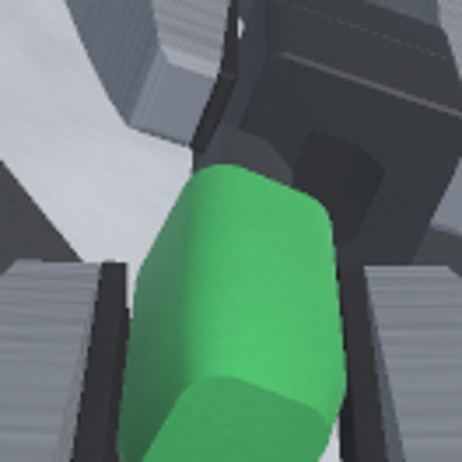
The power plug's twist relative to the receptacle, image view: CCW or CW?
CW

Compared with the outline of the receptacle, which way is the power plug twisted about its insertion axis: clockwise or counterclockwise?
It's twisted clockwise.

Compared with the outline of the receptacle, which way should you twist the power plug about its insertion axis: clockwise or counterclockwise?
Twist it counterclockwise.

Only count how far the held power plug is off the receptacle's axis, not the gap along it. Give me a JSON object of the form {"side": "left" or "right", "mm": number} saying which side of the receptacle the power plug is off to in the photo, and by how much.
{"side": "left", "mm": 9.7}

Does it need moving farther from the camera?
Yes.

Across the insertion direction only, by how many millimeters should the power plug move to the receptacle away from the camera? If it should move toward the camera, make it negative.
+4.8 mm

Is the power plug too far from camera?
No
